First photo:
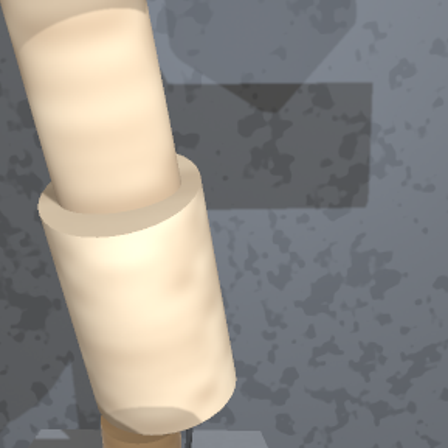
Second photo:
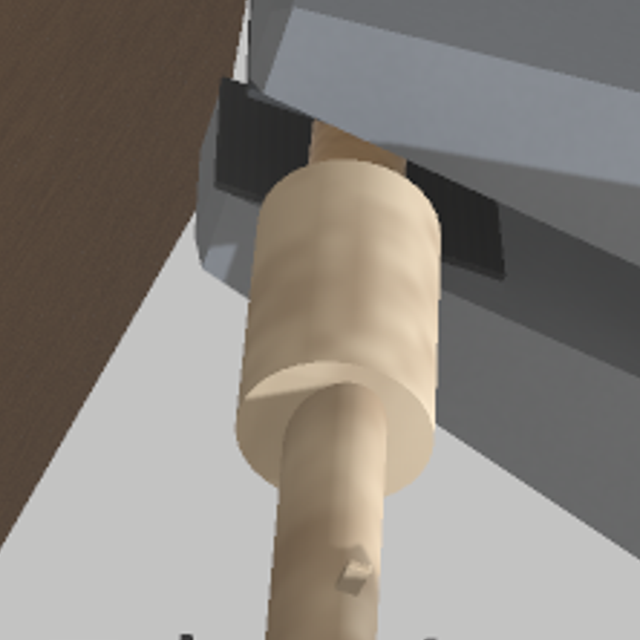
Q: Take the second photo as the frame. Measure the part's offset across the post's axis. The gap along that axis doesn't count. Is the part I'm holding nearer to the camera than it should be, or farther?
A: It's nearer than it should be.

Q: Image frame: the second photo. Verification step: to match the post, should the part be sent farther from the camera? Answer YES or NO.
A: YES

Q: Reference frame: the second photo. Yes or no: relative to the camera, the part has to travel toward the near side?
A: No

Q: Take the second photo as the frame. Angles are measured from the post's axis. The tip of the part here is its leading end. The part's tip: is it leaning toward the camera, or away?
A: toward

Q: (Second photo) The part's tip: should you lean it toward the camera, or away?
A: away
